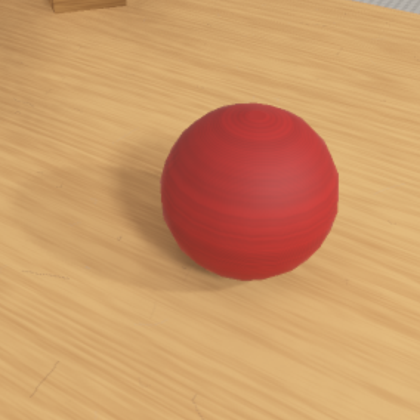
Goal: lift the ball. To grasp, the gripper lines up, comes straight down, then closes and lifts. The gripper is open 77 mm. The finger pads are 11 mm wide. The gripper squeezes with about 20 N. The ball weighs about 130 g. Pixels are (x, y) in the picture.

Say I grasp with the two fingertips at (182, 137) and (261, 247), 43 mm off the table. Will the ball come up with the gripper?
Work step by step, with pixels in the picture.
Way in: clear.
The fingers overlap it by 30 mm from their tips.
Width at the pads: 68 mm
Once gripped, the pads press on it about 20° from head-on.
Weight: about 130 g
Center of mass: (247, 191), 14 mm horizontally from the middle of where it's gripped
The pads can hold that.
Answer: Yes
